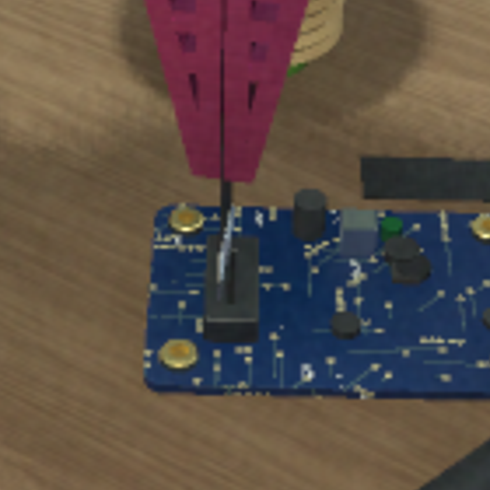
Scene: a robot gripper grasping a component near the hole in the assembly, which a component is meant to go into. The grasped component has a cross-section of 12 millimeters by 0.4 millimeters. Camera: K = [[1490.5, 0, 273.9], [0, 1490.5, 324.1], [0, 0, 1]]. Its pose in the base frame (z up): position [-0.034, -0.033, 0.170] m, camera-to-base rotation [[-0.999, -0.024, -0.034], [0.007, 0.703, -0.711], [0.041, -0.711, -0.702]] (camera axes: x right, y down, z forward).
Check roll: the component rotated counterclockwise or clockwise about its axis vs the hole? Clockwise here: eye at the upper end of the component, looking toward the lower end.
clockwise

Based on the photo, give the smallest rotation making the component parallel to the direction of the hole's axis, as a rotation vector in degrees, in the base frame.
[0, 0, 0]

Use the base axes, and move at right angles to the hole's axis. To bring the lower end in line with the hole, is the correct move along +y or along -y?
-y

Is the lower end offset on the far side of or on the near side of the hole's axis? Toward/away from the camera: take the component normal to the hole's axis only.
near side

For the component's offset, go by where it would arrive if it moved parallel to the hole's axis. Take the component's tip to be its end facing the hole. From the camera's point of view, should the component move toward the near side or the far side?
Toward the far side.

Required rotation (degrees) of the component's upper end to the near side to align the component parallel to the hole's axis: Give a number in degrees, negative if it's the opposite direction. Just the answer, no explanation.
0

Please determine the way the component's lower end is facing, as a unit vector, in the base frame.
[0.00, 0.00, -1.00]

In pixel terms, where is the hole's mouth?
[232, 275]

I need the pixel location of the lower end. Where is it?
[224, 275]

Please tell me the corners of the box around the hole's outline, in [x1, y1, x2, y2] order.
[227, 249, 236, 303]

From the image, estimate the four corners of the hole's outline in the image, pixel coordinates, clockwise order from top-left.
[229, 249], [236, 249], [235, 303], [227, 303]

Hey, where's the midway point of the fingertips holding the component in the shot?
[225, 169]

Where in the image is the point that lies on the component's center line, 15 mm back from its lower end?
[226, 202]

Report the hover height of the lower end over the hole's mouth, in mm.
1.8 mm

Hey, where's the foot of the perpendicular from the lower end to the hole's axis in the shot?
[232, 267]

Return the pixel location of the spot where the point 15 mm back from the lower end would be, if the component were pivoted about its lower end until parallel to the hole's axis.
[226, 202]

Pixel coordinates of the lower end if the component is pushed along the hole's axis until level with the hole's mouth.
[224, 283]
